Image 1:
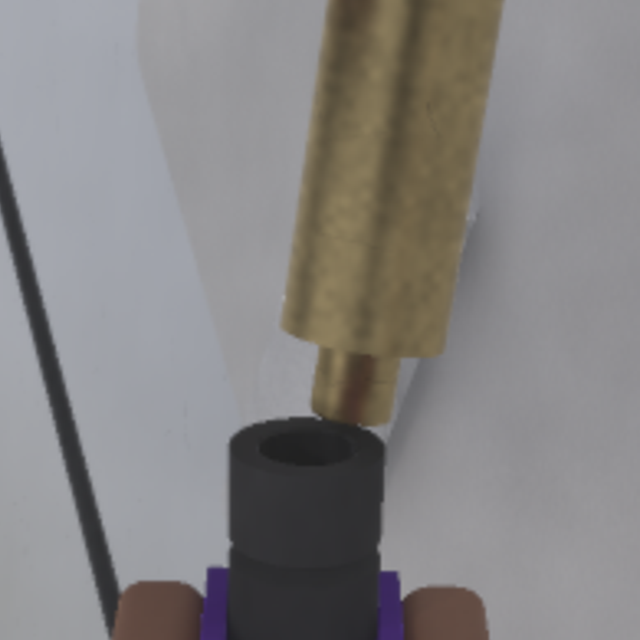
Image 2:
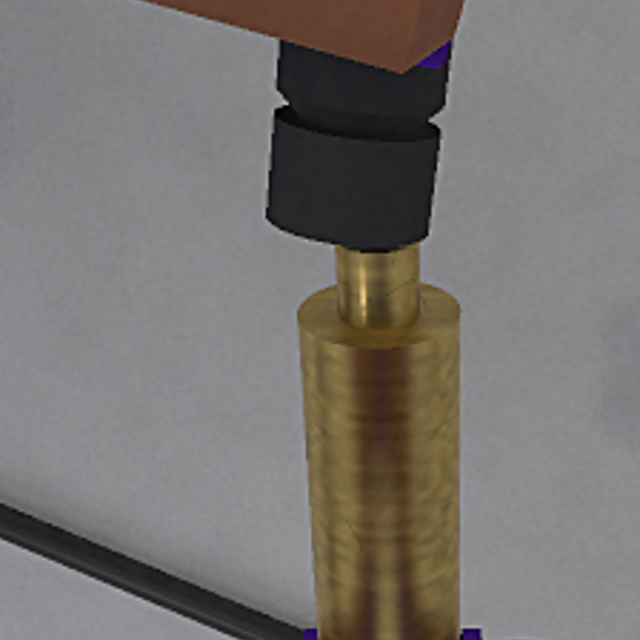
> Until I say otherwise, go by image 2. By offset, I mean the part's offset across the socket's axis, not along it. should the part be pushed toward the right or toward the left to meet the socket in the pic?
toward the left

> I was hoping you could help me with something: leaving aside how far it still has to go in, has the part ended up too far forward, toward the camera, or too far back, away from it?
back

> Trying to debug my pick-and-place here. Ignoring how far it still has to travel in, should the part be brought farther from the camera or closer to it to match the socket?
Closer

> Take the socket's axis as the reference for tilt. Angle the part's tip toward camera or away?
away

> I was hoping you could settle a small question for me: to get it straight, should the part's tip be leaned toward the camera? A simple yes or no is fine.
No

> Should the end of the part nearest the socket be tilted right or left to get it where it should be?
right
